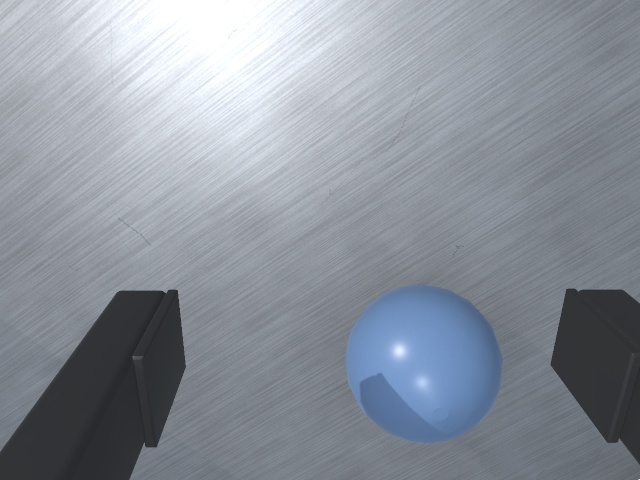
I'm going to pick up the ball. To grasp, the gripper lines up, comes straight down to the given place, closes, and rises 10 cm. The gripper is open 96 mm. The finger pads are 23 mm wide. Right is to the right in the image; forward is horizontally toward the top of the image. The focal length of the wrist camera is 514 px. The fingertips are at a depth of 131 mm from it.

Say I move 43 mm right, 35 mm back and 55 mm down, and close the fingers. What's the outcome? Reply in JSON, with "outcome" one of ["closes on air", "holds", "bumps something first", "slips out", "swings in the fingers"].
{"outcome": "holds"}

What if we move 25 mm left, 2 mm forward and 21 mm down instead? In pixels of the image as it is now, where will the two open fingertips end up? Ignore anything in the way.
[111, 283] and [441, 282]

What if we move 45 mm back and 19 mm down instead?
[210, 419] and [506, 416]

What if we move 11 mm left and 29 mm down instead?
[166, 279] and [479, 278]
